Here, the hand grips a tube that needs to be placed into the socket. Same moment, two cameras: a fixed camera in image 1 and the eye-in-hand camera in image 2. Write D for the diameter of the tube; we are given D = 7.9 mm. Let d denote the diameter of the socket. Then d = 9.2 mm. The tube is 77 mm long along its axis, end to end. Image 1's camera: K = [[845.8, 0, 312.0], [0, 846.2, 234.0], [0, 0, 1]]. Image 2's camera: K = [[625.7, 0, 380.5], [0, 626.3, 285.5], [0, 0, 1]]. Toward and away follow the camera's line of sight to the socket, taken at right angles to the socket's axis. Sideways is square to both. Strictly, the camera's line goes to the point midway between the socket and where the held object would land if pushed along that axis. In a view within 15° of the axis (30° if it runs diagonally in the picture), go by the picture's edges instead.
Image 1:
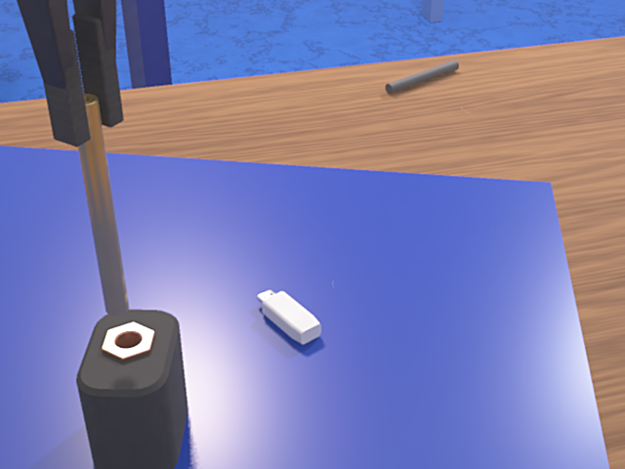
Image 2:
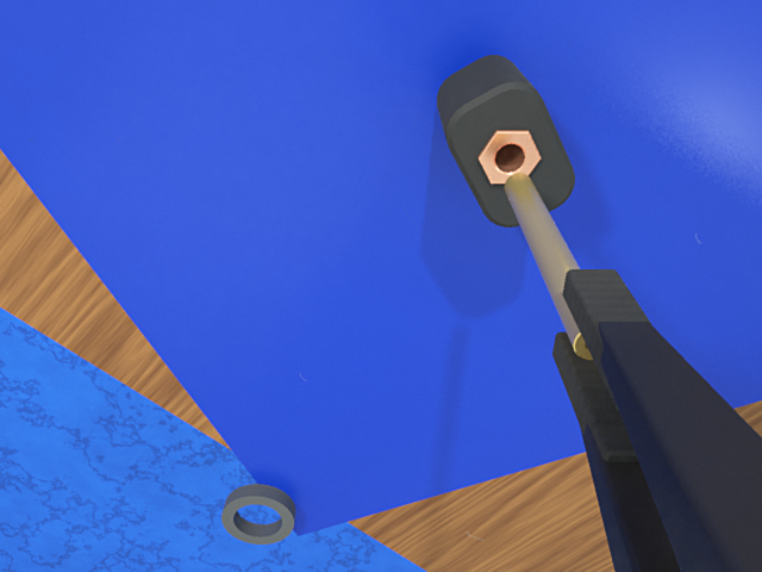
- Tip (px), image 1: (117, 308)
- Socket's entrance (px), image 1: (128, 339)
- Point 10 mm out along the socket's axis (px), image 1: (124, 317)
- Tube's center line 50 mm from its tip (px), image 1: (96, 180)
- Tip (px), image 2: (518, 185)
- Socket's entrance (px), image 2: (510, 159)
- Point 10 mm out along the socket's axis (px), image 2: (516, 170)
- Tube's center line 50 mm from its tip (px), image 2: (559, 270)
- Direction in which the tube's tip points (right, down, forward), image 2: [0.01, -0.51, 0.86]
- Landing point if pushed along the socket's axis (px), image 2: (508, 167)
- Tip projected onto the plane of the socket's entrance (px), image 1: (123, 343)
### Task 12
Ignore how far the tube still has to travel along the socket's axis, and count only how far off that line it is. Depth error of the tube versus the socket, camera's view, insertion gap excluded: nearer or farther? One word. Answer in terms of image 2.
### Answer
farther
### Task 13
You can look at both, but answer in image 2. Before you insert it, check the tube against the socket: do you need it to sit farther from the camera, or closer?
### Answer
Closer
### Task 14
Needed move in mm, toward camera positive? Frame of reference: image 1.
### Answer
-2 mm
